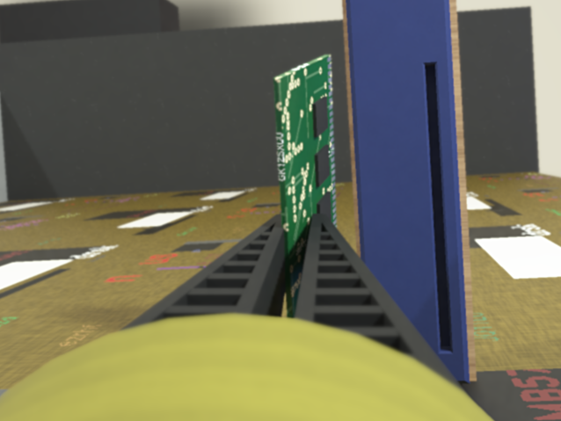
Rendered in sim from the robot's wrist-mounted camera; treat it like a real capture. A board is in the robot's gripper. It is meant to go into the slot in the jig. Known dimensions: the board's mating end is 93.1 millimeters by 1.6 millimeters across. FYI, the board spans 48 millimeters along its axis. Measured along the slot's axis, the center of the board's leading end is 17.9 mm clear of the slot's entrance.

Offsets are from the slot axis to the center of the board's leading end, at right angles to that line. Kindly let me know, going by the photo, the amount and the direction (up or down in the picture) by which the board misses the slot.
Up, 2.3 mm

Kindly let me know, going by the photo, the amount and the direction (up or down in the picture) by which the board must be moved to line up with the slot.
Down, 2.3 mm

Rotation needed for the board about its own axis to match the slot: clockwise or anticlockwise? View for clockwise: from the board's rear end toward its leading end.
anticlockwise

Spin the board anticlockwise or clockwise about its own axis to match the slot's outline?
anticlockwise

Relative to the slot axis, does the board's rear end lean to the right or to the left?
left

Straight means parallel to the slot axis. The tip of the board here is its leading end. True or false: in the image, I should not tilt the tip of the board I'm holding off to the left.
False

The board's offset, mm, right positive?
-31.9 mm

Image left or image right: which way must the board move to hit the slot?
Image right

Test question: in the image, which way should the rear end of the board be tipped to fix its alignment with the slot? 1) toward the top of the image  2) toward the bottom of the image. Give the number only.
1

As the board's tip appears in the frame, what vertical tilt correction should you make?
Tip tilted down
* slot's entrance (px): (437, 208)
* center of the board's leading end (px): (333, 205)
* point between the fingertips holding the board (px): (301, 236)
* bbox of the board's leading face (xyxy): [325, 62, 340, 334]
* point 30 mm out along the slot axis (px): (437, 219)
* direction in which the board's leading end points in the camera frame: [0.24, -0.26, 0.93]
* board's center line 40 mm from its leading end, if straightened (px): (309, 221)
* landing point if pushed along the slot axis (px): (341, 200)
